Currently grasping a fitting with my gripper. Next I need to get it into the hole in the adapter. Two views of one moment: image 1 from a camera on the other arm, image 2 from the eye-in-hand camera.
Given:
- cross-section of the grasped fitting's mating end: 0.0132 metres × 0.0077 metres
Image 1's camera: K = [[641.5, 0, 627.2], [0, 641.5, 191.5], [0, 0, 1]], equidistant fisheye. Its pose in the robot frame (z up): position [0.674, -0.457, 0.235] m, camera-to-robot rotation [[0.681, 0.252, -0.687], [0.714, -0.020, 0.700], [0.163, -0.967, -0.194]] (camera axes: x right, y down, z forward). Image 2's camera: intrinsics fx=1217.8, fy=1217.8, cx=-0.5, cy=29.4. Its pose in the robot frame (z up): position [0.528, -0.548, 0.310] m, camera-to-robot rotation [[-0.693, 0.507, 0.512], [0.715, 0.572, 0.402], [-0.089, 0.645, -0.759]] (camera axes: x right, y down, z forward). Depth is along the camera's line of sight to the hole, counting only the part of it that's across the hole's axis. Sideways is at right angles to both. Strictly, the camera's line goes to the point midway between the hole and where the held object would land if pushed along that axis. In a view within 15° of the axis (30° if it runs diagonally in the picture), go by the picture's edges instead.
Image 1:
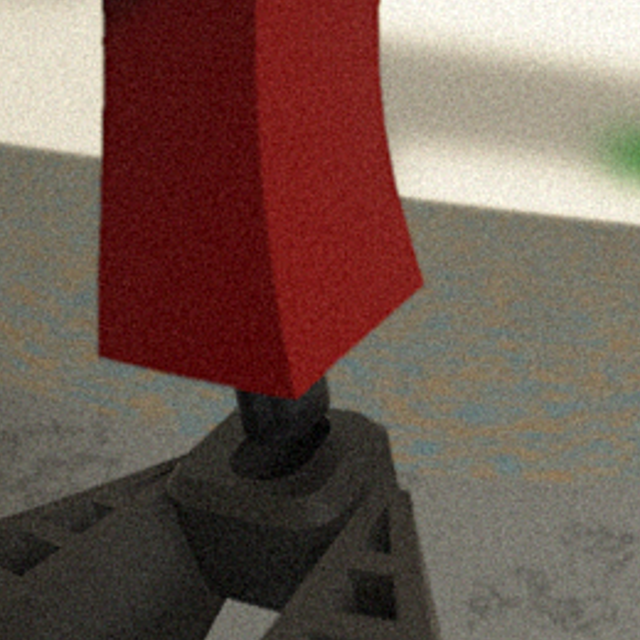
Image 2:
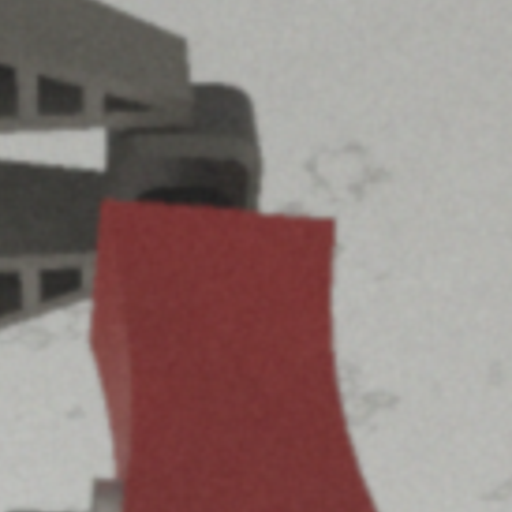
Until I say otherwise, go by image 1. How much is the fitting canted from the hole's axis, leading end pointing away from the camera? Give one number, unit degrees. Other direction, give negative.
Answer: 0
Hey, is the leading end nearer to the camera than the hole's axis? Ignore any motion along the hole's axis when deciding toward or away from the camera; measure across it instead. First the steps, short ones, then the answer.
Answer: Image 1: leading end at (289, 418), hole at (281, 442)
Image 2: leading end at (201, 223), hole at (183, 213)
Let g be the gap along the axis, d the offset away from image 1's camera, and s the offset to the right in image 1
s ≈ 1.6 mm
In image 1 it looks 2.5 mm out along the axis: 0.86 g + 0.5 d - 0.01 s = 2.5
In image 2 it looks 2.4 mm across the axis (right is positive): 0.88 d + 0.48 s = 2.4
Solving: g = 1.8 mm, d = 1.9 mm
Answer: no
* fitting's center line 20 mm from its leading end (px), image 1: (260, 248)
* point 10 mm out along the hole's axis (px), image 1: (262, 362)
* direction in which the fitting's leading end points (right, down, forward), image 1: [-0.01, 0.98, 0.18]
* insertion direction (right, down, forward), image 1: [0.00, 0.98, 0.19]
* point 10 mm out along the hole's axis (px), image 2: (186, 259)
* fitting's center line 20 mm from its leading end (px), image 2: (211, 324)
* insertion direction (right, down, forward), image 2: [0.09, -0.51, 0.86]
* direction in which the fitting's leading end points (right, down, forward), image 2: [0.07, -0.52, 0.85]
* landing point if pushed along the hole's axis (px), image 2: (200, 215)
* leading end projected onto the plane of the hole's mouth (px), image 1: (292, 432)
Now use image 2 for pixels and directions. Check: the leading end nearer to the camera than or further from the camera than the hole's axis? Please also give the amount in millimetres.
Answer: 0.6 mm further
